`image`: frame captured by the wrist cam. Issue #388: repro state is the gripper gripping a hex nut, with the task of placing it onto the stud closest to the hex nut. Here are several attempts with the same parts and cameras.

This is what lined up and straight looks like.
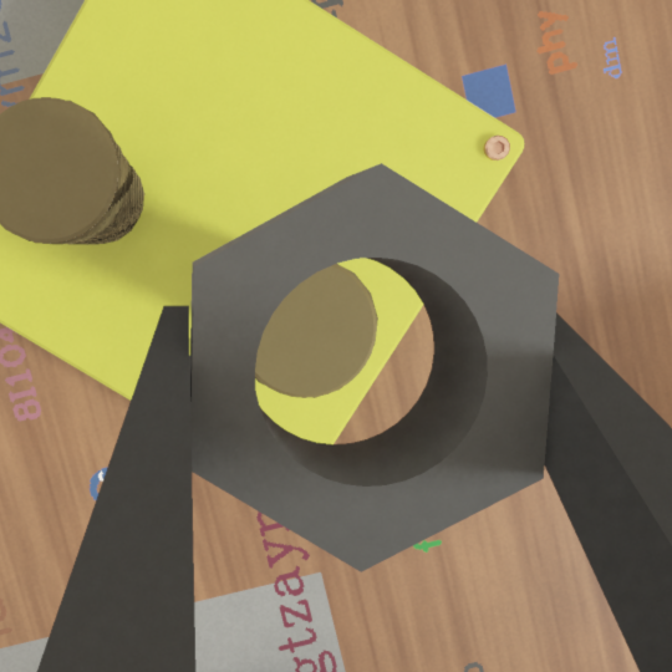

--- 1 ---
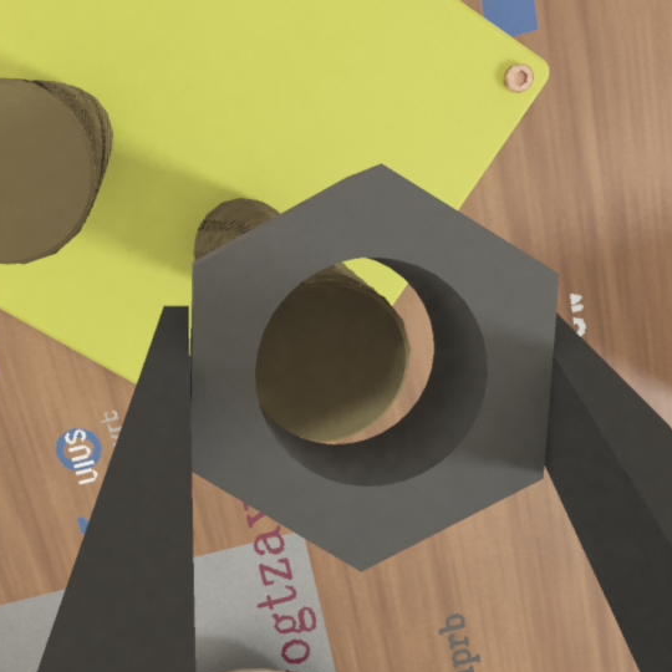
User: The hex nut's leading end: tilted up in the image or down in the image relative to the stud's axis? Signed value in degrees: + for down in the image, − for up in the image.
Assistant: 9
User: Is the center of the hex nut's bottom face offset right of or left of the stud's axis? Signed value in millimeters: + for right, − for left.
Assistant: 0
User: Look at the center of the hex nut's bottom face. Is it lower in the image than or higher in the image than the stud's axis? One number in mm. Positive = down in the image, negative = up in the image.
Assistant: -3
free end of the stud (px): (326, 365)
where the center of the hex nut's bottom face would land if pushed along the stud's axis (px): (331, 342)

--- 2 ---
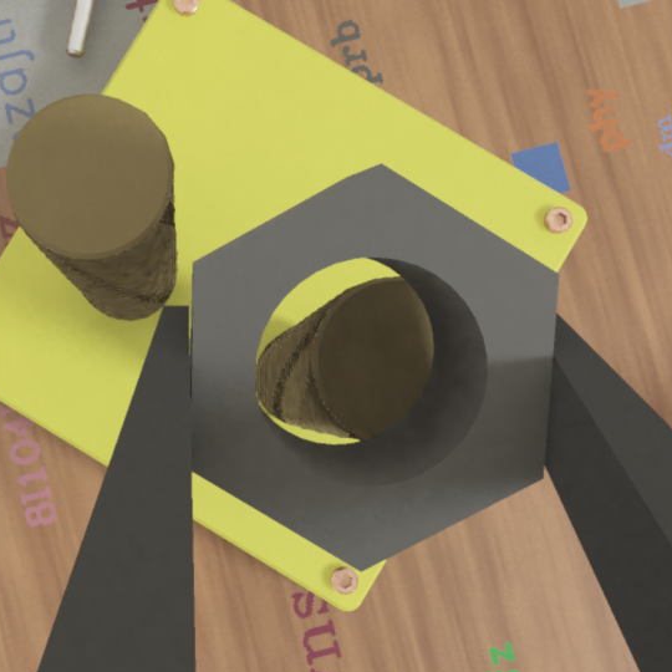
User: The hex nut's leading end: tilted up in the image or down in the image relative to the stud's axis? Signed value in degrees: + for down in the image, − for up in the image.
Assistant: -10
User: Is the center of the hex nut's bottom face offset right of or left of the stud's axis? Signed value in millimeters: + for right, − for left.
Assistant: -7
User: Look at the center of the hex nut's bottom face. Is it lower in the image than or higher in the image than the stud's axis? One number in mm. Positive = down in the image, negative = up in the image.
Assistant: -1
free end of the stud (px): (398, 360)
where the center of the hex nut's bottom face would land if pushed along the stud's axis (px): (332, 352)
